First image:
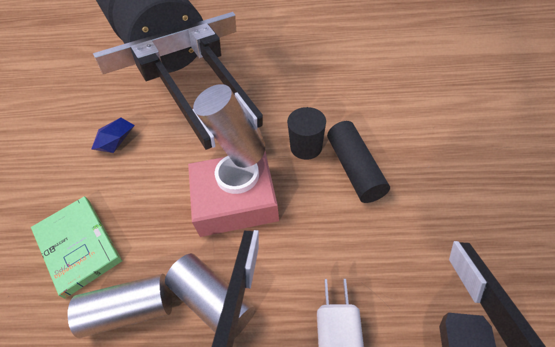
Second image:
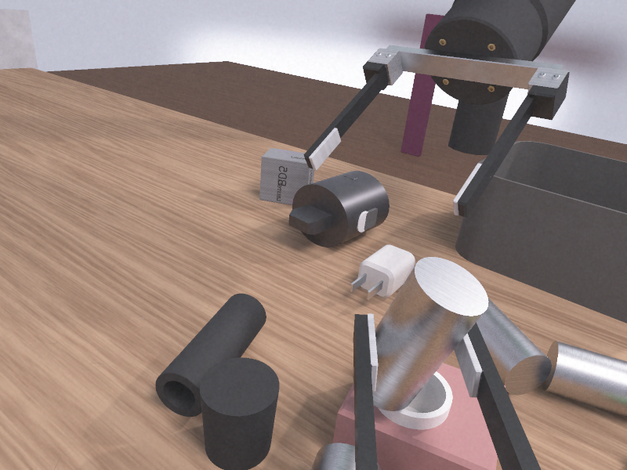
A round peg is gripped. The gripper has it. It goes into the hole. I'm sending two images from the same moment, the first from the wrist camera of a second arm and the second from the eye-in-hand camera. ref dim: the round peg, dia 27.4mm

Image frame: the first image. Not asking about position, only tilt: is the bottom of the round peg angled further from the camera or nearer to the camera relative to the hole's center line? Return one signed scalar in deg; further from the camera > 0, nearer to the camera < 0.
-5
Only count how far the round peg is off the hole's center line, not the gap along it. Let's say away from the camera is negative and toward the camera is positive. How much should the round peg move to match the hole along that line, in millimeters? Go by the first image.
+9.4 mm
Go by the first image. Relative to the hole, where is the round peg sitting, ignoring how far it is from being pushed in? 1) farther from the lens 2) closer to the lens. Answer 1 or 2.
1
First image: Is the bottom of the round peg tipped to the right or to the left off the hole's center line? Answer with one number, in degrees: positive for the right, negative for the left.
16
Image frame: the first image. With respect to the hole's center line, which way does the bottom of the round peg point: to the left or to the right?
Right
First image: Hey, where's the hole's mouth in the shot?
(236, 170)
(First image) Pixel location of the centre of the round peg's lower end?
(248, 152)
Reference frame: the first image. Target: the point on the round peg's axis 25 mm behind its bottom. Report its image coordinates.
(234, 132)
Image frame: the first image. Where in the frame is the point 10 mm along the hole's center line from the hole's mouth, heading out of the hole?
(234, 163)
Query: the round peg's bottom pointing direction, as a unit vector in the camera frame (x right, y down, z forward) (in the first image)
[0.34, 0.55, 0.76]
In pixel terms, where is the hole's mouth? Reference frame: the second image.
(413, 387)
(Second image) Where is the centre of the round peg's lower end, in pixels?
(383, 380)
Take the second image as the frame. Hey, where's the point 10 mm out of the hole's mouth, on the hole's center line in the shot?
(417, 369)
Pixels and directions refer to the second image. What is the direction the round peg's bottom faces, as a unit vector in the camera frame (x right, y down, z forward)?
[-0.32, 0.75, 0.58]
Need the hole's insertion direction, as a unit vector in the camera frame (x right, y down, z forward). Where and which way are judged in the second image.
[-0.09, 0.89, 0.45]
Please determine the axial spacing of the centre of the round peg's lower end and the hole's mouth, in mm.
6.5 mm
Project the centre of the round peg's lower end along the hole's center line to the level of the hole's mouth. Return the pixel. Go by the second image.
(380, 392)
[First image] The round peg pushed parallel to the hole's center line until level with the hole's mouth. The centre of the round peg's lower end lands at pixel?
(249, 157)
